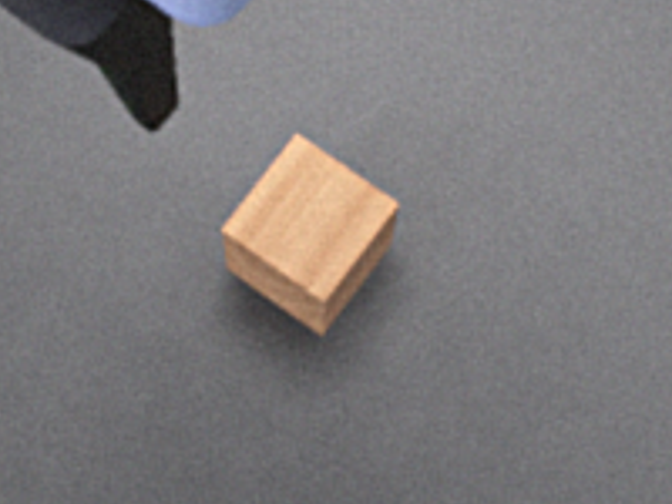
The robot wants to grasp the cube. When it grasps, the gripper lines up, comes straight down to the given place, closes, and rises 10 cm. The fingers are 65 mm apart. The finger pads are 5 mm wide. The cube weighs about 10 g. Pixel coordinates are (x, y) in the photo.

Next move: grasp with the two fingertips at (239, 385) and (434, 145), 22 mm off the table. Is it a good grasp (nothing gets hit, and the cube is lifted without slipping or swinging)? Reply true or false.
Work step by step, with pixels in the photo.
Way in: clear.
The fingers overlap it by 4 mm from their tips.
Width at the pads: 25 mm
Once gripped, the pads press on it head-on.
Weight: about 10 g
Center of mass: (309, 237), 10 mm horizontally from the middle of where it's gripped
The pads can hold that.
Answer: true
